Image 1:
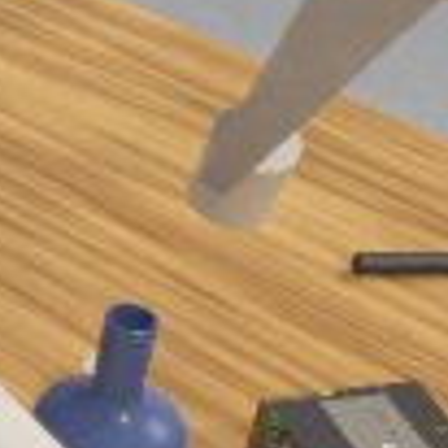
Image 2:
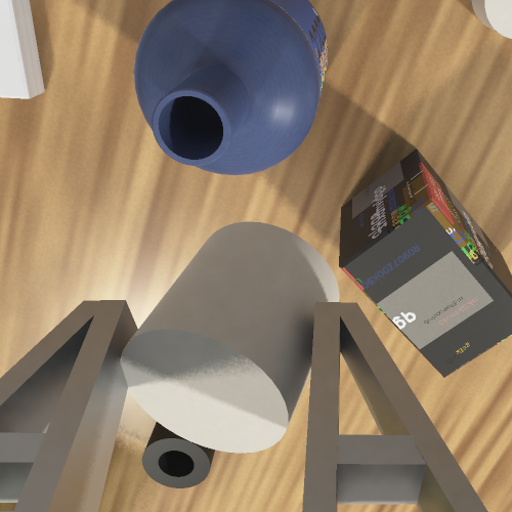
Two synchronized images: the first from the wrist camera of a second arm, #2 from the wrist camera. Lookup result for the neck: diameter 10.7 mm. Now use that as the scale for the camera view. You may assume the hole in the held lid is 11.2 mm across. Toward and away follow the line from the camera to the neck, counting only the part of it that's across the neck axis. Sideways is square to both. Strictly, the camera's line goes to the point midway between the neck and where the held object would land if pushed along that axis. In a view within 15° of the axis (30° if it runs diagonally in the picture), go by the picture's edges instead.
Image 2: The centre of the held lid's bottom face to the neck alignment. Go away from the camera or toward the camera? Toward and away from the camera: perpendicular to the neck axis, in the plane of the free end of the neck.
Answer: toward
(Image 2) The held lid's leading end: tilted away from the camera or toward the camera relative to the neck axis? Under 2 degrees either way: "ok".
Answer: toward
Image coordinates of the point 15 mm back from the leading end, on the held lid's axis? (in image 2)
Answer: (209, 384)
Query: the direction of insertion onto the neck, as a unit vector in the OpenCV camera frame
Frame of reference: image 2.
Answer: [-0.01, -0.45, 0.89]
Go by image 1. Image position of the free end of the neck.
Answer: (132, 317)
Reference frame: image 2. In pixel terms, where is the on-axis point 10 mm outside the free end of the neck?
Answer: (171, 150)
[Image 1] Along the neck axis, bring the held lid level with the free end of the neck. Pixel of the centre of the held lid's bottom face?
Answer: (202, 301)
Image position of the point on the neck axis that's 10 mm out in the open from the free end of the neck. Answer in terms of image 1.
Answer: (141, 275)
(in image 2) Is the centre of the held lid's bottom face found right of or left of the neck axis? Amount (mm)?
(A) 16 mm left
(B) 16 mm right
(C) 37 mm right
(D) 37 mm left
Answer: B
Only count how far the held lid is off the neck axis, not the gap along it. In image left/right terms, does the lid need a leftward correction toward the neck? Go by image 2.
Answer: Yes
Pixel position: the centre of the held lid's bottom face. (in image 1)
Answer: (228, 197)
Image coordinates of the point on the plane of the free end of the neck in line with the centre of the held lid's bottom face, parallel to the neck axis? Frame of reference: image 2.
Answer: (289, 201)
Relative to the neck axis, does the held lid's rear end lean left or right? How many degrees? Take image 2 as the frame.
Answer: left, 8 degrees
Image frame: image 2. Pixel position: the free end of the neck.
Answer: (191, 128)
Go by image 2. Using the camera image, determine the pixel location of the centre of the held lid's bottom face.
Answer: (269, 281)
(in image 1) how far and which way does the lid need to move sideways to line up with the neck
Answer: 13 mm left
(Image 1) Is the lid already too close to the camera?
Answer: No
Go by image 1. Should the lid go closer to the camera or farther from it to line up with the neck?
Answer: Closer
